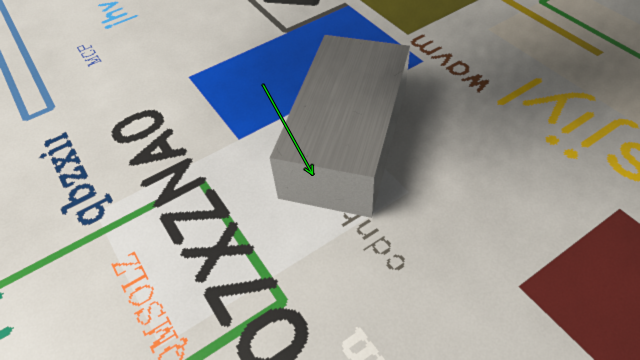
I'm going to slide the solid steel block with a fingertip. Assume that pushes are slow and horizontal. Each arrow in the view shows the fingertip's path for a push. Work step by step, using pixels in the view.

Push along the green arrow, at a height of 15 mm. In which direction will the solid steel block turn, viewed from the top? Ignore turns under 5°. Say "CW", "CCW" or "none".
Center of mass: (346, 119)
Path: (263, 84) to (312, 174)
Looking along the push, its line passes 24 mm right of the center of mass.
Pushing on the right turns it counterclockwise.
Answer: CCW
